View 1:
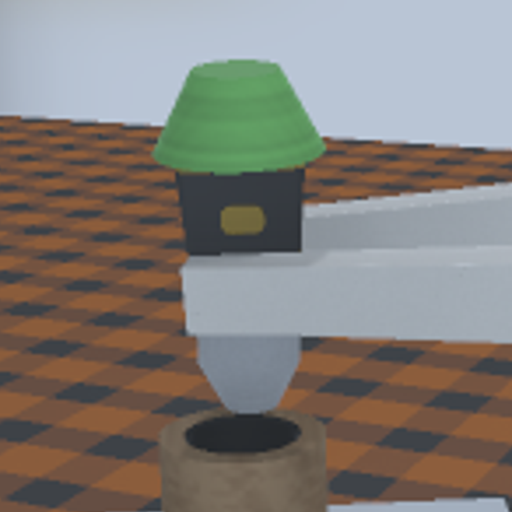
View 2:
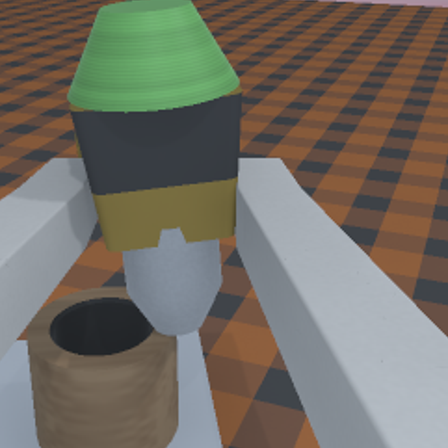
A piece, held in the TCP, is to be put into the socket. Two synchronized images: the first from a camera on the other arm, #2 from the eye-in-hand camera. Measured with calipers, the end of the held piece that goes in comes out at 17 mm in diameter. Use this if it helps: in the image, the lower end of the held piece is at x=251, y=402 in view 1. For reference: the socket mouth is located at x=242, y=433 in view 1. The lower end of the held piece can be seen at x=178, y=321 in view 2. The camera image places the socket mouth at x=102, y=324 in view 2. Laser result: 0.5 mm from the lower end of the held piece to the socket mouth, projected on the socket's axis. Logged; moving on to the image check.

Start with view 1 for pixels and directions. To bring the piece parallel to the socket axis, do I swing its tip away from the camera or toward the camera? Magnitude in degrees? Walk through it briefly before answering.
If it were straight, the piece would be seen about 71° from end-on
It's seen about 67° from end-on
Its top leans 71 - 67 = 4° toward the camera, so its tip points away from the camera
=> Toward, 4°
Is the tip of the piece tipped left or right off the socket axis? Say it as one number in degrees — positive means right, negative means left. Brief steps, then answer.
Tip at x=251, y=402
50 mm back along its center line: x=237, y=113
If it were straight, that would be at x=242, y=109
The difference has a component of 5.1 px left
At about 6.26 px/mm, that's 5.1 / 6.26 = 0.8 mm
Its top leans asin(0.8 / 50) = 1° that way, so its tip points right
=> 1
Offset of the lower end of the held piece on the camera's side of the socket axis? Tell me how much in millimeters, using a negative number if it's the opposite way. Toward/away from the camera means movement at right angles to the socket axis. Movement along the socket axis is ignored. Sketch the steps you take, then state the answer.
View 1: tip at x=251, y=402, socket at x=242, y=433
View 2: tip at x=178, y=321, socket at x=102, y=324
Let g be the gap along the axis, d the offset away from view 1's camera, and s the offset to the right in view 1
s ≈ 1.6 mm
In view 1 it looks 5.1 mm out along the axis: 0.94 g + 0.34 d = 5.1
In view 2 it looks 13.6 mm across the axis (right is positive): 1.0 d - 0.04 s = 13.6
Solving: g = 0.5 mm, d = 13.7 mm
=> -13.7
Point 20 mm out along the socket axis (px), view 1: x=238, y=314
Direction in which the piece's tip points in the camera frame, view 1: [0.02, 0.94, 0.33]
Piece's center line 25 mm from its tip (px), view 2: x=165, y=195
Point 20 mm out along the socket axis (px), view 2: x=96, y=225
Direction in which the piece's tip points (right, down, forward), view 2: [0.07, 0.94, 0.33]
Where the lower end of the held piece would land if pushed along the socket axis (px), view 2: x=178, y=323
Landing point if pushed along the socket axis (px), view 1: x=251, y=405
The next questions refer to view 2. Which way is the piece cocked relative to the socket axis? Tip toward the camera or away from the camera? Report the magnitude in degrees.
Toward, 1°
